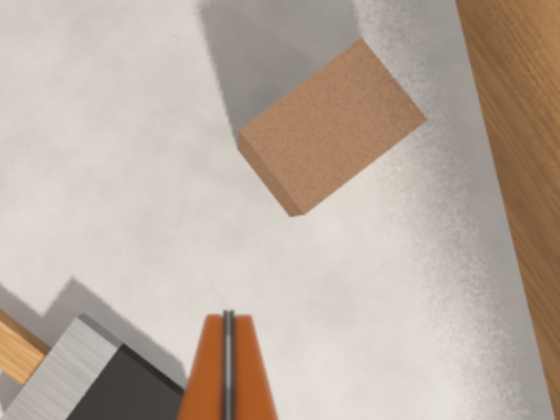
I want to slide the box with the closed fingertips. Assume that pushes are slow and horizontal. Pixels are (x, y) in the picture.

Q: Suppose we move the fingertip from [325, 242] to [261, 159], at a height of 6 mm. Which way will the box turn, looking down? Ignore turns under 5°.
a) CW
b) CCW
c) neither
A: a

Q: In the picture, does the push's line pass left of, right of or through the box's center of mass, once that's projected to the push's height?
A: Left of it

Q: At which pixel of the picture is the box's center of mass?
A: [322, 136]

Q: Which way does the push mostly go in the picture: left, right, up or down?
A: up
